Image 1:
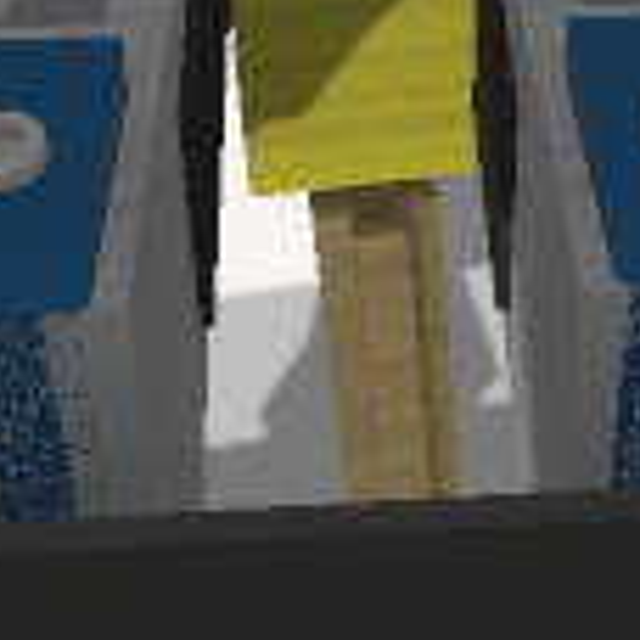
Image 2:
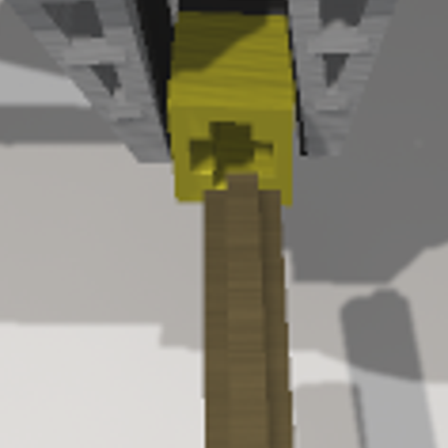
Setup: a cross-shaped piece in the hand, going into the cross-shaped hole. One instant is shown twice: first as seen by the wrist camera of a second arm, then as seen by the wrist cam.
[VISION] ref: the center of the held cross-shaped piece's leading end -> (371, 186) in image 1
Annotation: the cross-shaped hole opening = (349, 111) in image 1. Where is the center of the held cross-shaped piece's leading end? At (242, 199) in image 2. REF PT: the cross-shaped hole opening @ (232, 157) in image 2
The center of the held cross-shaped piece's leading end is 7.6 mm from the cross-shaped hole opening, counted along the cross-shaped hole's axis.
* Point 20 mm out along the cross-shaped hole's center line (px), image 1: (356, 307)
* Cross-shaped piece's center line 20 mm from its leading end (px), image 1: (390, 373)
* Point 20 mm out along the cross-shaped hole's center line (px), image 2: (226, 270)
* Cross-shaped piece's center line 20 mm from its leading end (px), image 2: (245, 315)
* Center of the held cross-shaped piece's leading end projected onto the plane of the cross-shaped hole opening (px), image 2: (244, 158)
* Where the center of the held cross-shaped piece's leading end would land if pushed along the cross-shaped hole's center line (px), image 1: (369, 108)
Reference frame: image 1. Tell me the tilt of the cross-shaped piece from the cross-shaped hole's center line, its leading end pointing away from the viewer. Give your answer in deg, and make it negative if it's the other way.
1
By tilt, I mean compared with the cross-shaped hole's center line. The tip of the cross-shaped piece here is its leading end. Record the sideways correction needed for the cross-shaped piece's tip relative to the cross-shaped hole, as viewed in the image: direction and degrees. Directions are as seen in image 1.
Right, 3°
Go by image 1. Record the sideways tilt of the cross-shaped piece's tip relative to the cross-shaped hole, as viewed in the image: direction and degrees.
Left, 3°
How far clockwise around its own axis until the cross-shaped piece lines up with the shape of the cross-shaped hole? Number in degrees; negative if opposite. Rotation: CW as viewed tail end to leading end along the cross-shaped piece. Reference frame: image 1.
0
